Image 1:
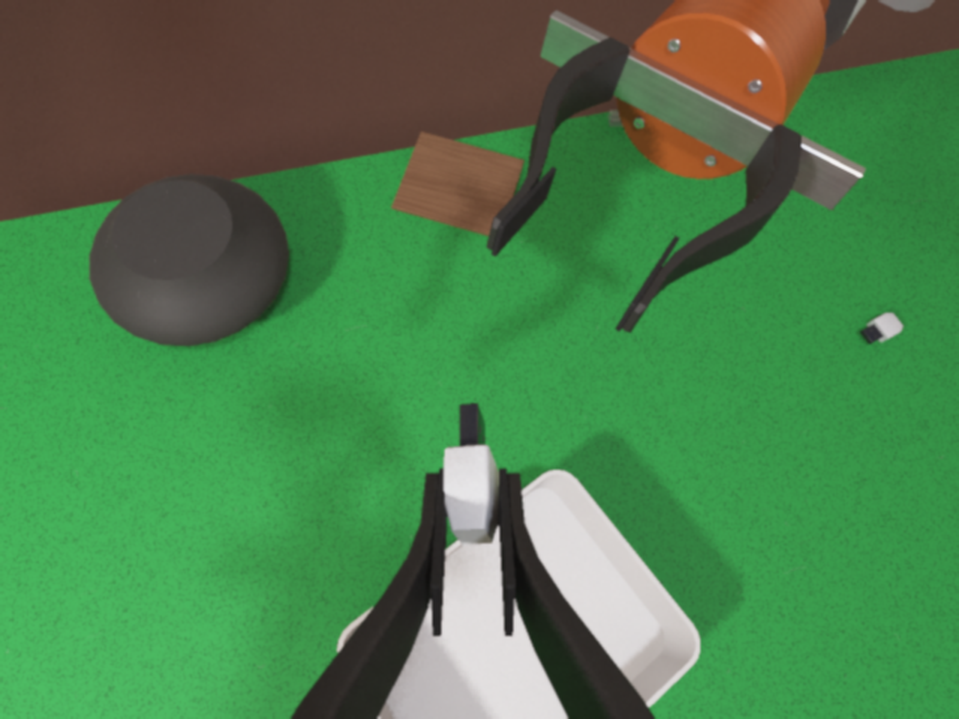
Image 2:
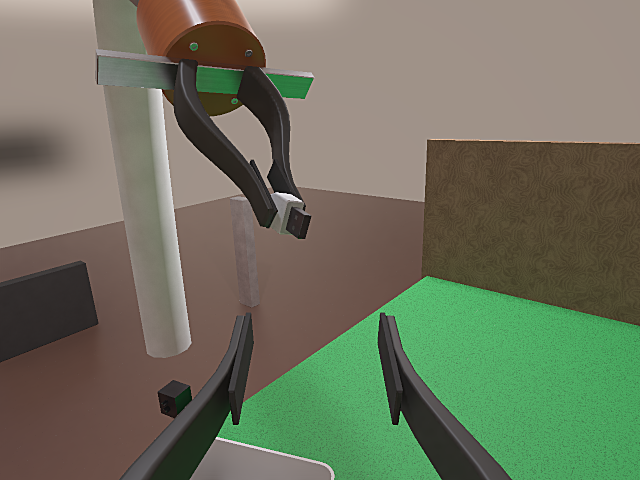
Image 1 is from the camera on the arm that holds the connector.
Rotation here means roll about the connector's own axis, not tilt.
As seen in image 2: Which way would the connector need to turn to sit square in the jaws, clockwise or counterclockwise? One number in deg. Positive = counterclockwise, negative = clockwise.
10
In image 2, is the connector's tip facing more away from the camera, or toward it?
Toward
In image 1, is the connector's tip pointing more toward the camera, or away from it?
Away
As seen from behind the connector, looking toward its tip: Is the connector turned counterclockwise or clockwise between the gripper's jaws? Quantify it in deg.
10 deg counterclockwise
